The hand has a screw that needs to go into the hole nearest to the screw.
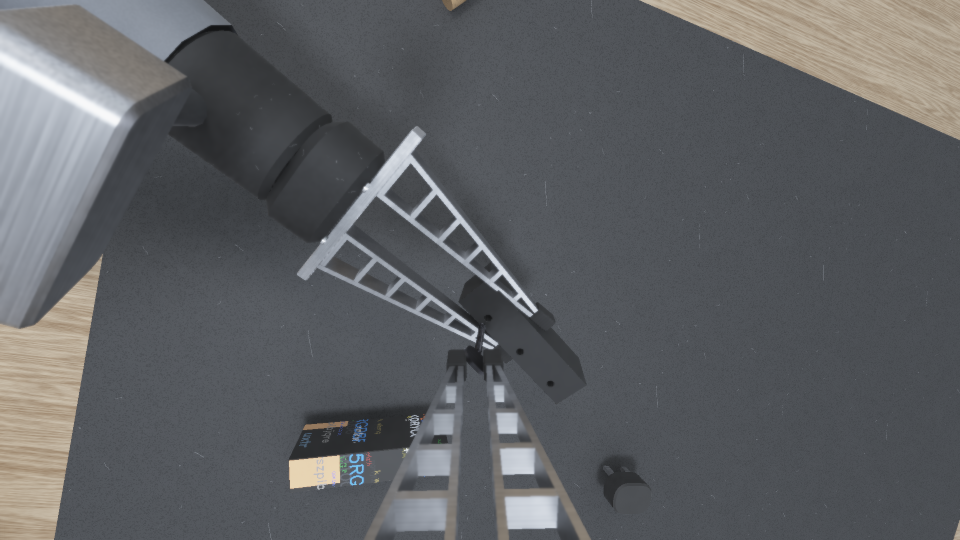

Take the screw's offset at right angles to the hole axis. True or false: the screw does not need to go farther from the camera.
True
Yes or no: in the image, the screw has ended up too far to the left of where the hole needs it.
Yes
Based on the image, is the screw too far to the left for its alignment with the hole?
Yes
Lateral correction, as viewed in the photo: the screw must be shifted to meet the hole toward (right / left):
Right
